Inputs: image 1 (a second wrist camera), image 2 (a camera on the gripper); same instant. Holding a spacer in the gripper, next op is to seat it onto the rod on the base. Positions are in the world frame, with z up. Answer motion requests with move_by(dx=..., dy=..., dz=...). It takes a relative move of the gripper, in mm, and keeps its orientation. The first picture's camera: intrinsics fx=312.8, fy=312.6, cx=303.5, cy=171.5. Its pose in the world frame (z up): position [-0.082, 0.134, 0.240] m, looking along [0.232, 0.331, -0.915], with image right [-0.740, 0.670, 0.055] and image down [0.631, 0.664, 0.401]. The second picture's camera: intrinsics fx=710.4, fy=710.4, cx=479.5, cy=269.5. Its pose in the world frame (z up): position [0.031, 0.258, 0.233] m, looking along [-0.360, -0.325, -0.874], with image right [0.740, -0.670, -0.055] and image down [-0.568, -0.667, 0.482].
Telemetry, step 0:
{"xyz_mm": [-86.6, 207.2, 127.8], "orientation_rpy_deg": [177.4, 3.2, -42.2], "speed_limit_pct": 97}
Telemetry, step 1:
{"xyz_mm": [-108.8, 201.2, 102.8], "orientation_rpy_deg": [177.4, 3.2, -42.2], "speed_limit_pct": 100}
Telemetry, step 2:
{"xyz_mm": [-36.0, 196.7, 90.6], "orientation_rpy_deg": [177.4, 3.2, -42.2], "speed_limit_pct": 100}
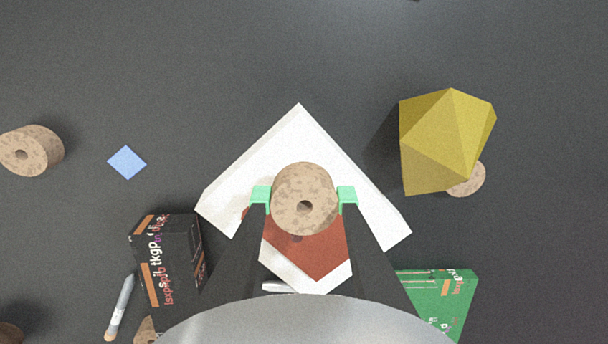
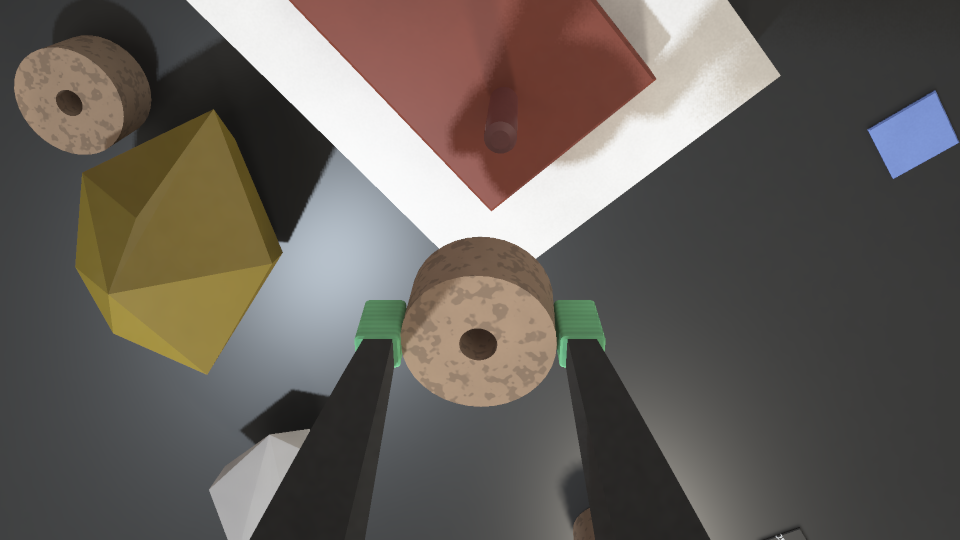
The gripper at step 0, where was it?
[-86.6, 207.2, 127.8]
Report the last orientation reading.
[177.4, 3.2, -42.2]
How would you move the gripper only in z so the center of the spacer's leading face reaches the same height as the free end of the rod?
move_by(dx=0.0, dy=0.0, dz=-6.5)
